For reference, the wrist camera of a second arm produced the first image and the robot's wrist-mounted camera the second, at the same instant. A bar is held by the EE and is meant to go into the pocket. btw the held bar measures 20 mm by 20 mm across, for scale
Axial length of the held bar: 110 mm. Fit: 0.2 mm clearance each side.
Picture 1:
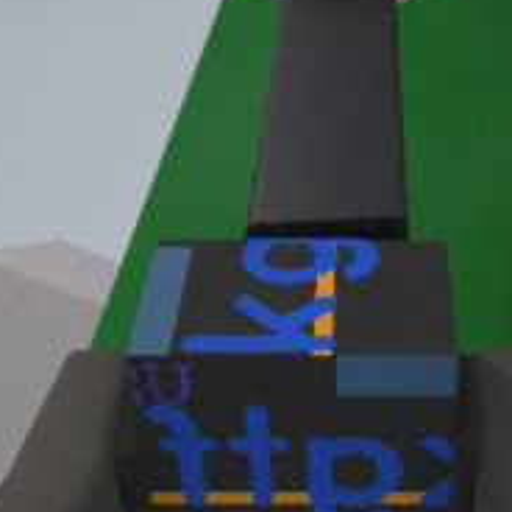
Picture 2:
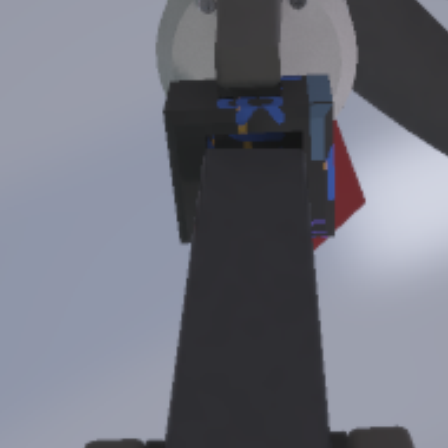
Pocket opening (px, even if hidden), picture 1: (311, 349)
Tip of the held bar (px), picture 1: (331, 287)
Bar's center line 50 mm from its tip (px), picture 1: (339, 105)
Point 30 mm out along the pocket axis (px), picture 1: (320, 211)
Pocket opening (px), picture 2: (257, 179)
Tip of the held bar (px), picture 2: (255, 195)
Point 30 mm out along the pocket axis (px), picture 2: (256, 245)
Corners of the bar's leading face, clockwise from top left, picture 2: (203, 147), (305, 148), (303, 240), (207, 240)
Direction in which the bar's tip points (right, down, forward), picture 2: [-0.03, -0.62, 0.79]
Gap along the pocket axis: 13 mm
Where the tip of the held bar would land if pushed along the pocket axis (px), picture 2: (255, 170)
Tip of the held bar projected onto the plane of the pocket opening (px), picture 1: (329, 351)
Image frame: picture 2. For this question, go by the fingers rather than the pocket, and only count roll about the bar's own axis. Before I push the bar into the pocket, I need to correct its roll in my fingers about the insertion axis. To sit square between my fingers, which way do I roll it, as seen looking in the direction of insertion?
Counterclockwise
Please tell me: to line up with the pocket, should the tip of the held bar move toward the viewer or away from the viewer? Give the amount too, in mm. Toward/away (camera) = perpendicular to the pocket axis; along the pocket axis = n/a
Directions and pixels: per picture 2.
Away, 2 mm
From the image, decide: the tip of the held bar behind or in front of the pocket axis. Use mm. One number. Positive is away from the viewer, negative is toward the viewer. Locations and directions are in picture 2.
-2
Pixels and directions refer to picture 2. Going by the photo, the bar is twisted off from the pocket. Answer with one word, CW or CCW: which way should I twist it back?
CCW
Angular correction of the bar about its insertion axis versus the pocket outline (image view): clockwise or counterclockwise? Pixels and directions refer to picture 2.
counterclockwise
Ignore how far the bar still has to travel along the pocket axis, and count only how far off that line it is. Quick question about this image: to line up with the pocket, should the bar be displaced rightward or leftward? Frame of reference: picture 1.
It should be displaced leftward.
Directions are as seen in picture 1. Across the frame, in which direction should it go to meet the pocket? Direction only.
left
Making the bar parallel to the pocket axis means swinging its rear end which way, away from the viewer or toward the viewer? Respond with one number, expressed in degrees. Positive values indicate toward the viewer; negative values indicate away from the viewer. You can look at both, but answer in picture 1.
0
